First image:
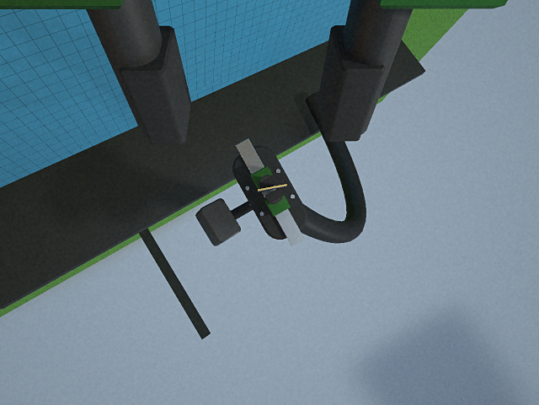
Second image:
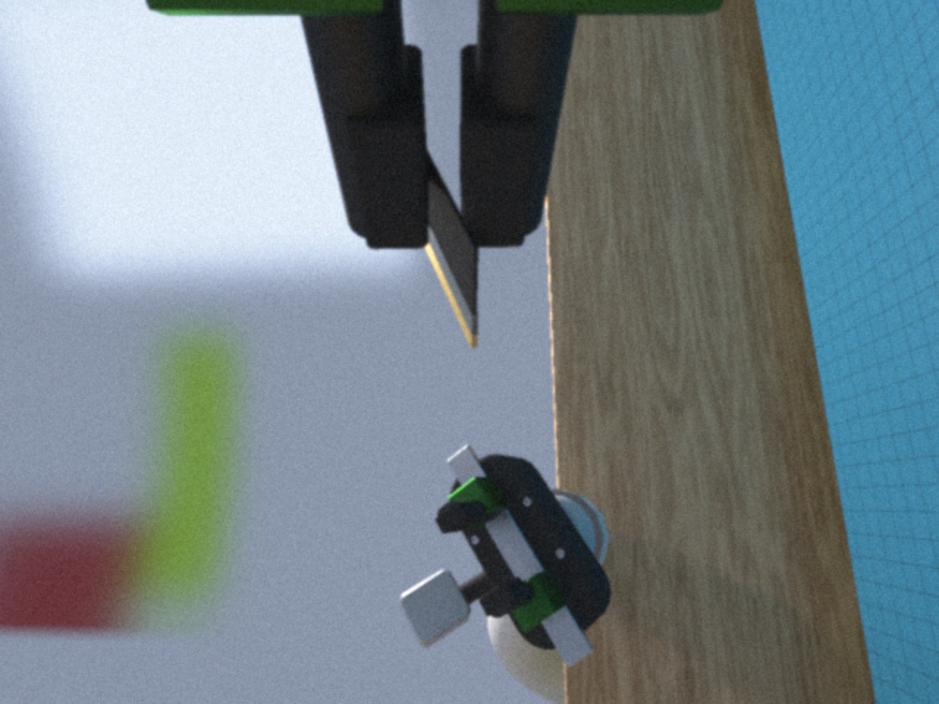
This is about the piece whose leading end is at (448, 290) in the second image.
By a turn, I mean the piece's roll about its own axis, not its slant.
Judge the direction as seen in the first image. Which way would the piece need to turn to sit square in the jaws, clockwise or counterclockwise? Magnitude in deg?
Counterclockwise, 19 degrees

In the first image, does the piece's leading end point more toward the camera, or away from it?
Toward

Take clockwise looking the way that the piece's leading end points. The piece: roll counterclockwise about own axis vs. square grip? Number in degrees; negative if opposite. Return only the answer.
+19

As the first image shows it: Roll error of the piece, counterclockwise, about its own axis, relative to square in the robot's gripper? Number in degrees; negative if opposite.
-19
